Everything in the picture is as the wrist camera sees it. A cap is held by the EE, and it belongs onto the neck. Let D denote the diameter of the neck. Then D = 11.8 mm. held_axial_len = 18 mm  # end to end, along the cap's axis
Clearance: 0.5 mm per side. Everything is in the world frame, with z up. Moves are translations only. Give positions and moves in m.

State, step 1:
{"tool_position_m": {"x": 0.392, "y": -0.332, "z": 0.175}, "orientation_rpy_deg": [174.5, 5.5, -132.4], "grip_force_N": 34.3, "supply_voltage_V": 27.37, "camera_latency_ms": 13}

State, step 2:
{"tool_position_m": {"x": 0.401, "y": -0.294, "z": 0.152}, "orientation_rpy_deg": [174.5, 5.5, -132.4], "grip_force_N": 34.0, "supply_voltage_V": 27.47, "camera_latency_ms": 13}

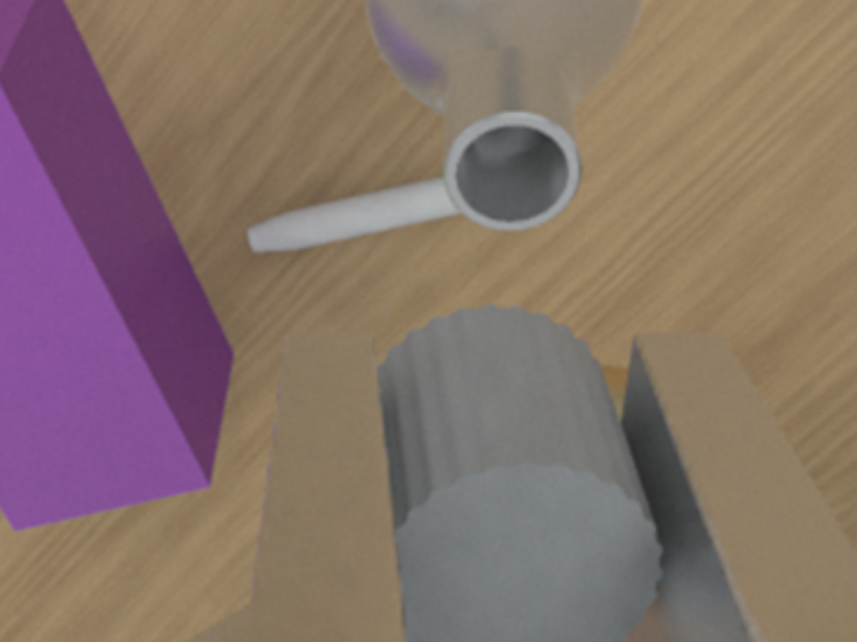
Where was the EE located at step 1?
{"x": 0.392, "y": -0.332, "z": 0.175}
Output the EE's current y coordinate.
-0.294
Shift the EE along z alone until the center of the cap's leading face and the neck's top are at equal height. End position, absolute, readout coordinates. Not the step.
{"x": 0.401, "y": -0.294, "z": 0.116}
